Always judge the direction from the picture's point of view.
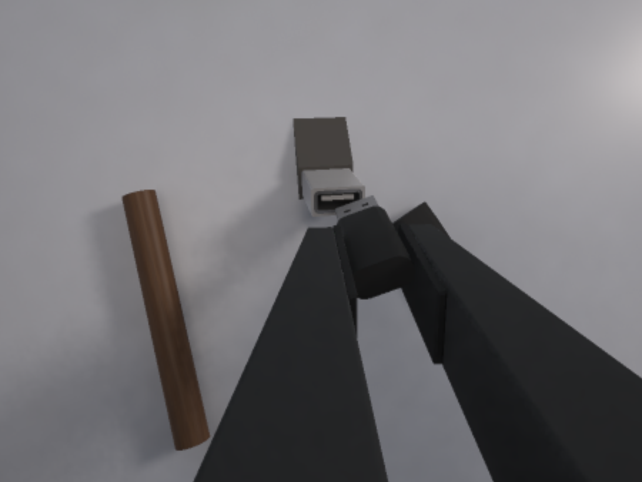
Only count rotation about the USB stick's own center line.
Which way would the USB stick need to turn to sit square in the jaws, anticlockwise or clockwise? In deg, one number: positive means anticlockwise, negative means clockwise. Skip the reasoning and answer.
-20
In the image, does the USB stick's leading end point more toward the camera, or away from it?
away
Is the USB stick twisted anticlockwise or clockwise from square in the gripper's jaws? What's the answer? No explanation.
anticlockwise
